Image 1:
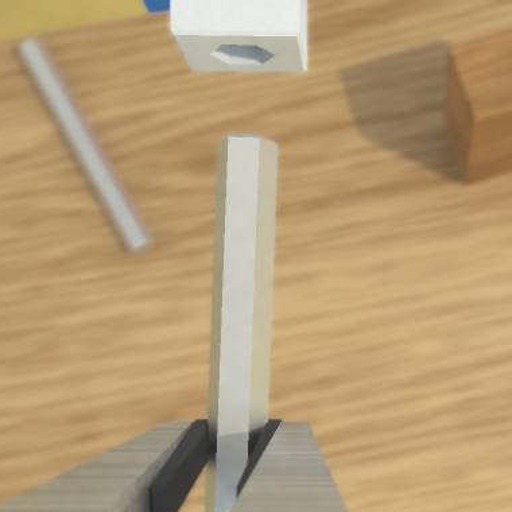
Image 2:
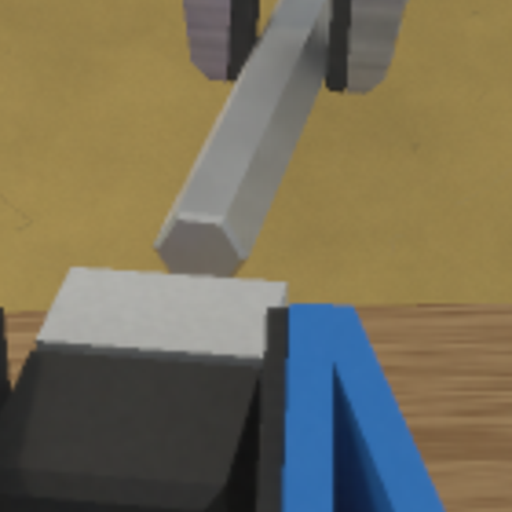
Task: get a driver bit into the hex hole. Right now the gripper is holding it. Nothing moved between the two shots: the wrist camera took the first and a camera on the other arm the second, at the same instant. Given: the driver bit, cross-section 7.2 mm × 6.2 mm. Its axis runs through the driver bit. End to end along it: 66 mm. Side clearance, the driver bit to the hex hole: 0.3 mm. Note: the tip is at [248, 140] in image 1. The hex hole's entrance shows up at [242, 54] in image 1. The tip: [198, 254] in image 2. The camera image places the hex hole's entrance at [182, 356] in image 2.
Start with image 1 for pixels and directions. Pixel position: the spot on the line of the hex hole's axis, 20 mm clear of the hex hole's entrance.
[242, 222]
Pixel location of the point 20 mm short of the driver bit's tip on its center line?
[241, 310]
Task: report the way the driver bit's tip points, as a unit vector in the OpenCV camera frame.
[0.04, -1.00, -0.01]
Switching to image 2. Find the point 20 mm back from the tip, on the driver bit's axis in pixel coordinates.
[255, 133]
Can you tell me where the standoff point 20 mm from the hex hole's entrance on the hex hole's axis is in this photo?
[234, 214]
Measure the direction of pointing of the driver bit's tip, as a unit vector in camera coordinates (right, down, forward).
[-0.17, 0.46, -0.87]
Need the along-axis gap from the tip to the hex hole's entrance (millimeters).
10.7
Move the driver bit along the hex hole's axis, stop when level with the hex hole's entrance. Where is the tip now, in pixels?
[168, 333]
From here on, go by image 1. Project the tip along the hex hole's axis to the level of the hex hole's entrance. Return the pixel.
[248, 49]
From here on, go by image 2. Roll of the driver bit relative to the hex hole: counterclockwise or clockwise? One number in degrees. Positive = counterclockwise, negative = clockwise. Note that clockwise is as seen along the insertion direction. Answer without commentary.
2
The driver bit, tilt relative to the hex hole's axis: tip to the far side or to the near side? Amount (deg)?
0 degrees
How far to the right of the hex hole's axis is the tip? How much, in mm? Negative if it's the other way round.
-1.4
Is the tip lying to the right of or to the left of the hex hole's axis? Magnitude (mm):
1.4 mm left
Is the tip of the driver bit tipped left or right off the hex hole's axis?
Left
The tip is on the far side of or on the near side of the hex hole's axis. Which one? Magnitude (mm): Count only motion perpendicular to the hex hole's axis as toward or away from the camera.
1.4 mm to the near side
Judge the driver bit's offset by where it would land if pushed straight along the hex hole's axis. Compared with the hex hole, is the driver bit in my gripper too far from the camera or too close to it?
It's too close to the camera.
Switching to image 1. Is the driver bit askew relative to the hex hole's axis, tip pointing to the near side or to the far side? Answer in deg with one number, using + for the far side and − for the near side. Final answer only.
-1
